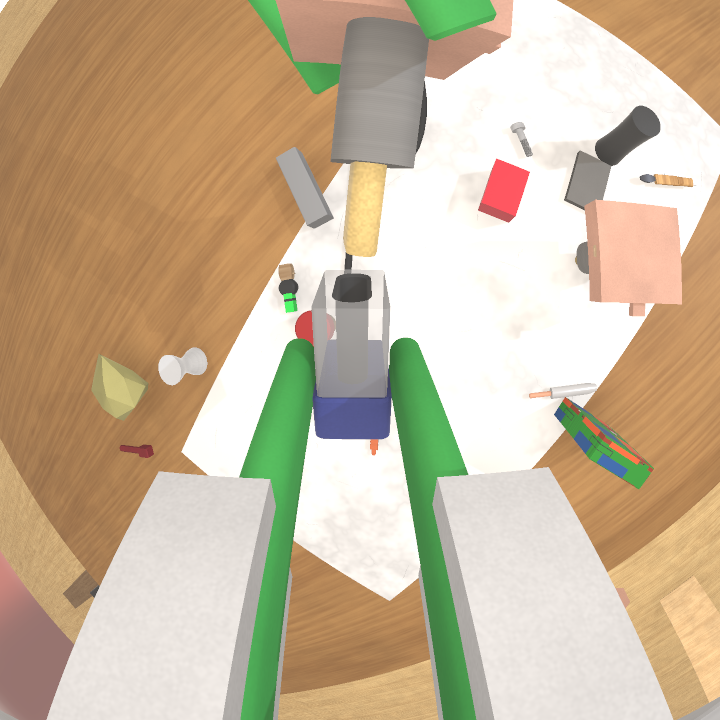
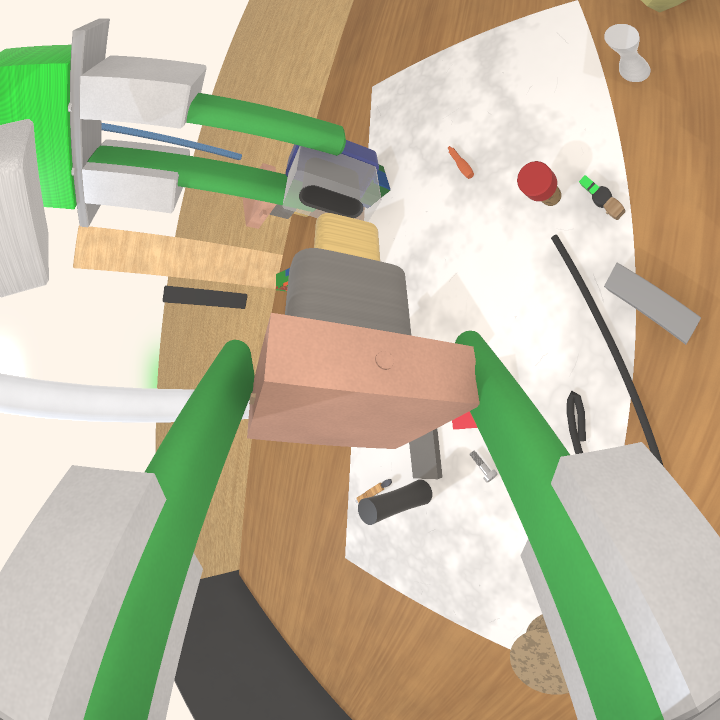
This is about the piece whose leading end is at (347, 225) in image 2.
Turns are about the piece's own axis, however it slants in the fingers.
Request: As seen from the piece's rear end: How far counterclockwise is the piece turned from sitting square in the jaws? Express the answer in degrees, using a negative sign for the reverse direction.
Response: -20

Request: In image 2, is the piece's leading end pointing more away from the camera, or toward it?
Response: away

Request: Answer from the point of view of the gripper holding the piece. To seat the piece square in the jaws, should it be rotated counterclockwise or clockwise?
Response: counterclockwise

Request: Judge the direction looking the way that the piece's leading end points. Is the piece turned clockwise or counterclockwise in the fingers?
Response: clockwise
